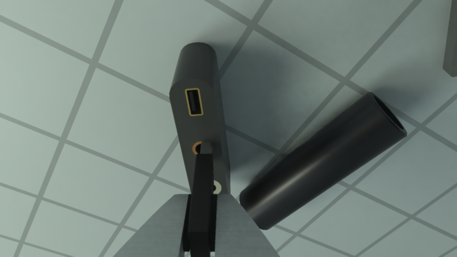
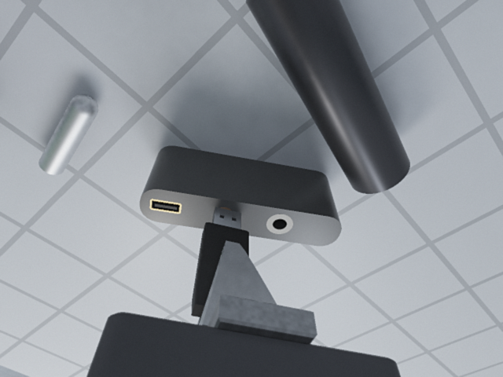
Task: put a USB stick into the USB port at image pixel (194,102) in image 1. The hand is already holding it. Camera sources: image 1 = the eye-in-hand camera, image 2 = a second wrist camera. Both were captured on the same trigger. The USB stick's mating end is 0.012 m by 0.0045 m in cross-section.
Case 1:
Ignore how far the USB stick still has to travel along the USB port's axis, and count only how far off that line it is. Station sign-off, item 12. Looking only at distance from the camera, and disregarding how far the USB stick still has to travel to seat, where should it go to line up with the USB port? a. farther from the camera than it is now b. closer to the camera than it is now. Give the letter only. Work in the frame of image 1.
b

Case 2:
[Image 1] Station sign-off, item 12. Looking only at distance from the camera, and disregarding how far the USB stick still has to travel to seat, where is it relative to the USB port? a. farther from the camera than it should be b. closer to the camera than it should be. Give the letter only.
a

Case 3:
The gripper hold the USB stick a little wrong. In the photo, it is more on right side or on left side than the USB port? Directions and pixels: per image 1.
Right side

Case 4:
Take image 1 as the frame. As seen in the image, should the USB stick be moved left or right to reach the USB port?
Left

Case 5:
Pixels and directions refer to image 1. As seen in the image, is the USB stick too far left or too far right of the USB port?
Too far right

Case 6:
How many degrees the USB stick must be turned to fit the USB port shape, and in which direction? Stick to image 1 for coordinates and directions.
5° counterclockwise

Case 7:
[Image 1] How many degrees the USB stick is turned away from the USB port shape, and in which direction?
5° clockwise

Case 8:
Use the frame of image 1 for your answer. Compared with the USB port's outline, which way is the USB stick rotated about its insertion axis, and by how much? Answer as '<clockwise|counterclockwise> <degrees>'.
clockwise 5
